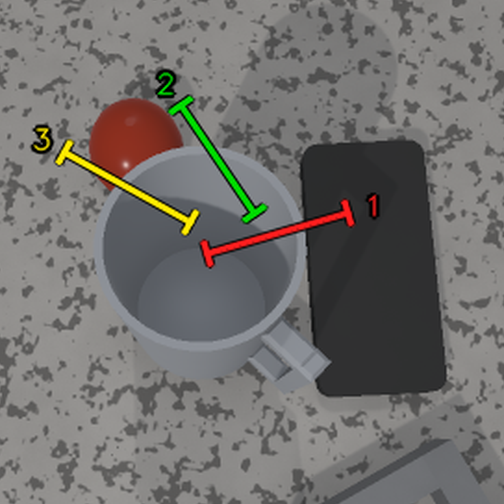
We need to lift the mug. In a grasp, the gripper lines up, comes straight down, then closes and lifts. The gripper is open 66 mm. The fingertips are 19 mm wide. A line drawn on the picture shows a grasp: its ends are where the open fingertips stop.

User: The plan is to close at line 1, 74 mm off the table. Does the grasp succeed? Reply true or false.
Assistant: true
